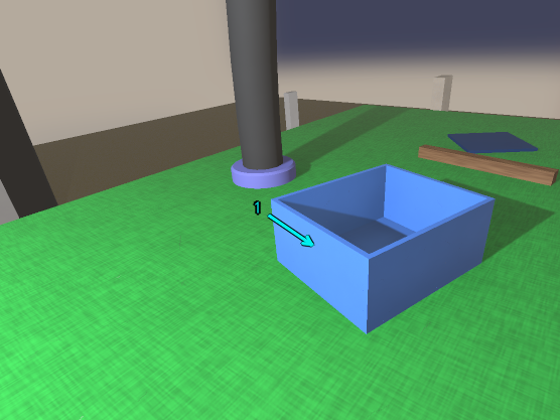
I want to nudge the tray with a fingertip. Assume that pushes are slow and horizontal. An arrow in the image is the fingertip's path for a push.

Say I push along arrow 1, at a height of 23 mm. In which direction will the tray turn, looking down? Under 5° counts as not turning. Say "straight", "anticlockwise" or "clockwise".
anticlockwise
